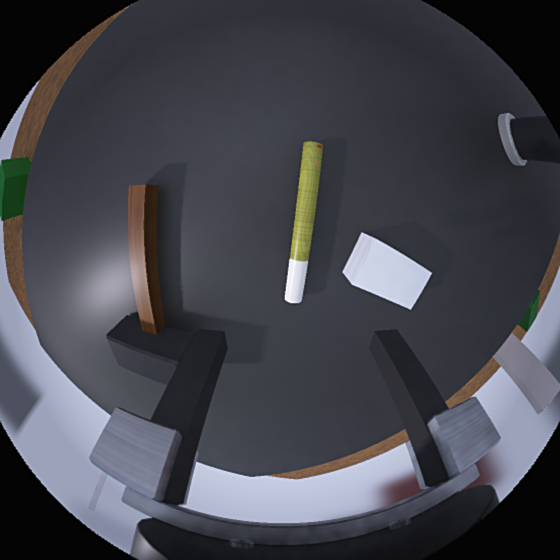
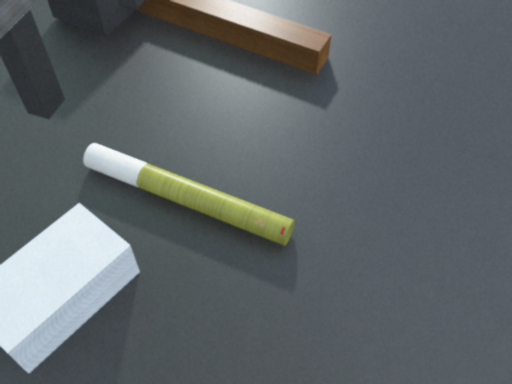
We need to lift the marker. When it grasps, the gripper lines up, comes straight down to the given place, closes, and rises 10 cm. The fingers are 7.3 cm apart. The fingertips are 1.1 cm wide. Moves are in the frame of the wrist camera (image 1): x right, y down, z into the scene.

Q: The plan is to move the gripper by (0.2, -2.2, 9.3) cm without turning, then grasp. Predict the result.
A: It's held firmly, and lifts cleanly.
